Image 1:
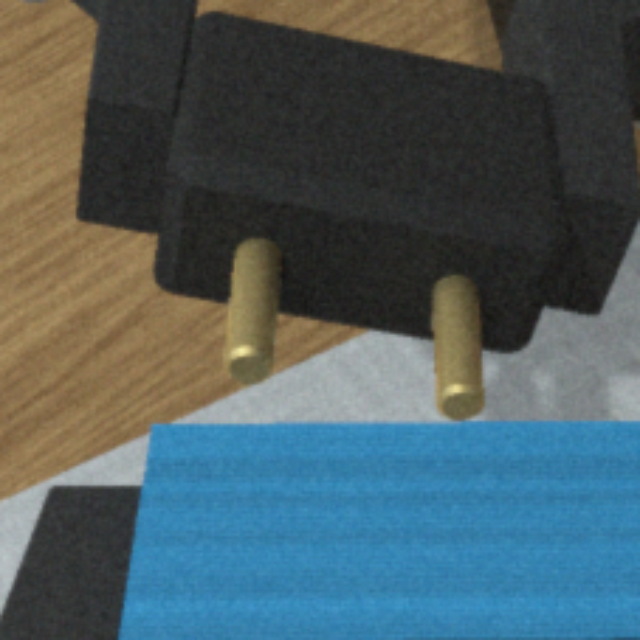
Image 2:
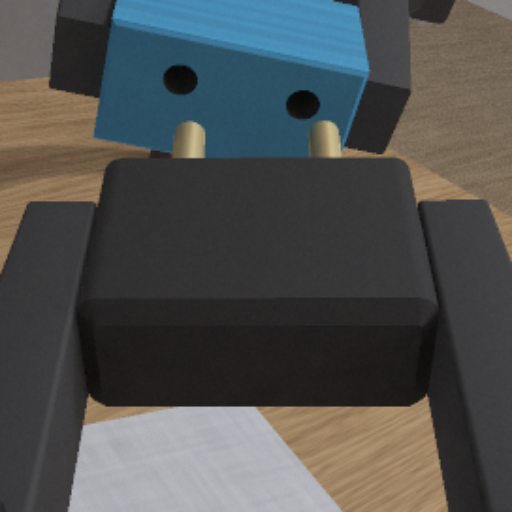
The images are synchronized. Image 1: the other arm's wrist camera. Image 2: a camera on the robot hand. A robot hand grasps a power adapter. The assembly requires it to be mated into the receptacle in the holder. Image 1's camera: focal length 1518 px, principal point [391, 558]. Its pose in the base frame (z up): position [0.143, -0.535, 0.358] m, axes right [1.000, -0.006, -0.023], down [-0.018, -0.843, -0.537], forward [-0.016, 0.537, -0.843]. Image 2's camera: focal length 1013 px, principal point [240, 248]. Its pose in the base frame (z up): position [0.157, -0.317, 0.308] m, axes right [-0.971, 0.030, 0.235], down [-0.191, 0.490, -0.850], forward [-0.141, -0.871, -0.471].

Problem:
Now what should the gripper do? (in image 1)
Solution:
Turn the power adapter 13 degrees clockwise, as seen from its tail end. Move the power adapter 2.1 mm to the right. Then push it straight in.
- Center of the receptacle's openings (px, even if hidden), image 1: [379, 482]
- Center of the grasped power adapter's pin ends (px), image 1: [355, 388]
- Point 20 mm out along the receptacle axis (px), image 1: [380, 329]
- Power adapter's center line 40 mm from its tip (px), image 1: [360, 137]
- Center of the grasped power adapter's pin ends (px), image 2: [256, 132]
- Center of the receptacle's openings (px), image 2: [242, 92]
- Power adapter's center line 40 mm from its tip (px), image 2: [257, 324]
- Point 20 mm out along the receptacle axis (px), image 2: [240, 167]
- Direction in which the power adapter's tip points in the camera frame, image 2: [0.01, -0.63, 0.78]
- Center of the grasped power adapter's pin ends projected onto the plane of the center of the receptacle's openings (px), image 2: [256, 92]
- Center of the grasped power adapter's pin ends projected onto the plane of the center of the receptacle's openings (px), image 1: [353, 478]
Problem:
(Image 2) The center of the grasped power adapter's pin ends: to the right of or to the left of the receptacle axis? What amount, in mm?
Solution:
Right, 2.2 mm
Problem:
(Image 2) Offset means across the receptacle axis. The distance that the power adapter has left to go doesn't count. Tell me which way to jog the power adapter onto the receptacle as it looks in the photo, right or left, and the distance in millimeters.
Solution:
Left, 2.2 millimeters
